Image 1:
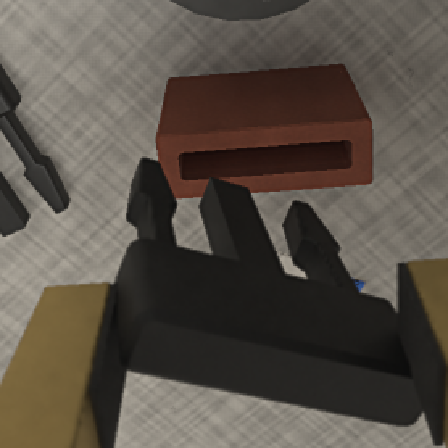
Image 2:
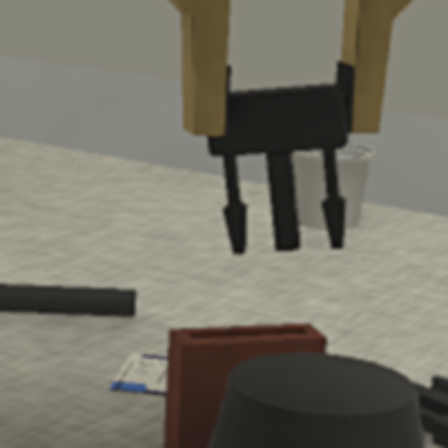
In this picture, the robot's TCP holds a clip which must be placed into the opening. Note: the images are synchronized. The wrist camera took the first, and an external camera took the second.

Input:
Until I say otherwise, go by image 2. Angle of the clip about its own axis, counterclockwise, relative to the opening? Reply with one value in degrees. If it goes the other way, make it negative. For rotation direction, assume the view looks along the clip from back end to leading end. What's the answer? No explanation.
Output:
-26

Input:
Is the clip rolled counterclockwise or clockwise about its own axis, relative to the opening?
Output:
Clockwise

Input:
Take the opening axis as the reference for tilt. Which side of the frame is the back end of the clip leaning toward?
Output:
Left

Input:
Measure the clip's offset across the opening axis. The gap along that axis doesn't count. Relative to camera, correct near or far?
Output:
Far

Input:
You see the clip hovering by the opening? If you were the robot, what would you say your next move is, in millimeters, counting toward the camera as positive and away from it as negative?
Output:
-3.3 mm

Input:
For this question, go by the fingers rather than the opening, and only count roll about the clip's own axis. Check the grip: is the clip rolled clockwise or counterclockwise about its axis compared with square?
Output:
Clockwise

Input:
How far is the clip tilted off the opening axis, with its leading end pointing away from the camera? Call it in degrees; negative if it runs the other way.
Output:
3
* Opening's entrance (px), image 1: (265, 160)
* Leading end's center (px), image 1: (222, 195)
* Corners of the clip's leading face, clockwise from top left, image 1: (141, 155), (311, 204), (298, 232), (129, 186)
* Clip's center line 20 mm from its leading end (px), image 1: (245, 258)
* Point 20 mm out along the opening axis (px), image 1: (271, 208)
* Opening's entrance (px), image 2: (248, 332)
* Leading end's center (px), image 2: (288, 249)
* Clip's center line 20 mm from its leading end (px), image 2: (281, 180)
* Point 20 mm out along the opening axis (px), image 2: (251, 265)
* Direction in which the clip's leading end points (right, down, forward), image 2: [0.12, 0.96, 0.24]
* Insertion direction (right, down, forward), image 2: [-0.04, 0.98, 0.20]
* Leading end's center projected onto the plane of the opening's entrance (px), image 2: (282, 338)
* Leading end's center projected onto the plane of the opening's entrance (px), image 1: (222, 134)
